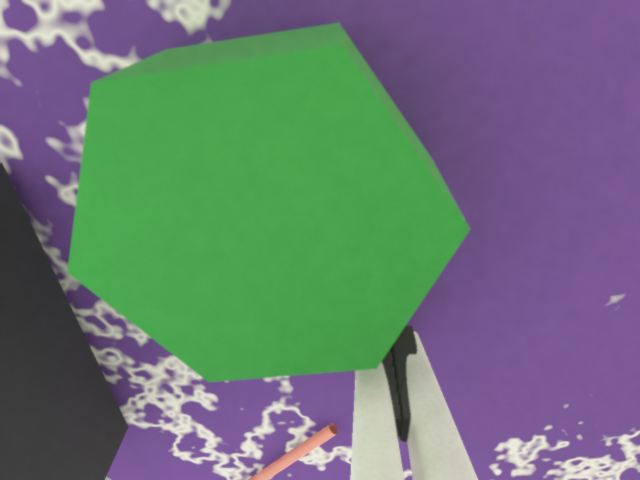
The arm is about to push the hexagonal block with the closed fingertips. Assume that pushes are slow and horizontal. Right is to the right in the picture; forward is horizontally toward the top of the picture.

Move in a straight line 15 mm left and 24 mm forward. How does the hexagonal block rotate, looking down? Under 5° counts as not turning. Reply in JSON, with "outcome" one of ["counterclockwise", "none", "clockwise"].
{"outcome": "none"}

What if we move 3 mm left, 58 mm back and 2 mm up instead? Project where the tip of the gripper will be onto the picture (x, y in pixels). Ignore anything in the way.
[367, 463]

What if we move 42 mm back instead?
[377, 430]
